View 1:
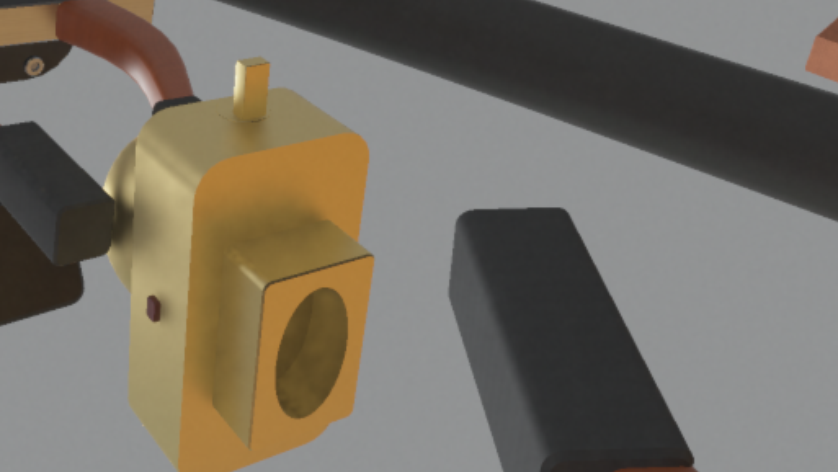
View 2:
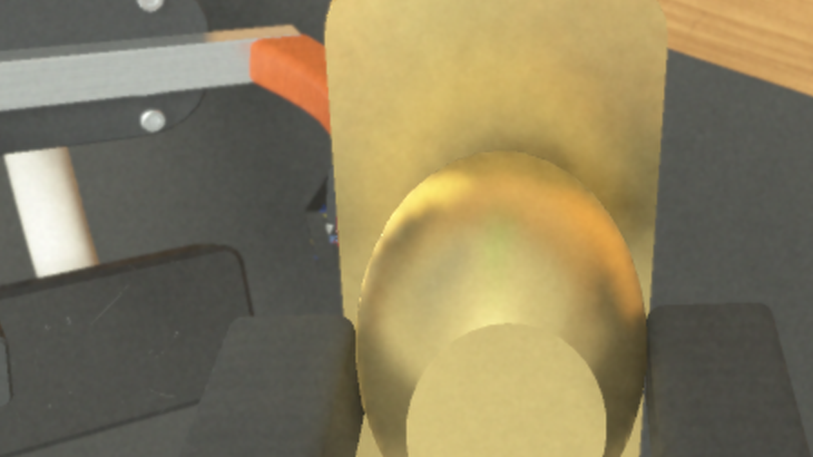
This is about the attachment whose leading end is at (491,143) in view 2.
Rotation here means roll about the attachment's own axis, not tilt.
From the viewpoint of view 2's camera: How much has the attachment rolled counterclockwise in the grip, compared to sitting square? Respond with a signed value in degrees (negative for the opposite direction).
-3
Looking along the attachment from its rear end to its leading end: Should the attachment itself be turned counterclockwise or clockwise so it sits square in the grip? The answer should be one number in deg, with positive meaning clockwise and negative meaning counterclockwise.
-3
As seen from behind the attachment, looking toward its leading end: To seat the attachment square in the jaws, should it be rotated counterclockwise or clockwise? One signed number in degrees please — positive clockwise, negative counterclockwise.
-3
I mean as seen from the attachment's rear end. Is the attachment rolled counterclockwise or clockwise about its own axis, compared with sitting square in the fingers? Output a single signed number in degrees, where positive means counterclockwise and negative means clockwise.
-3
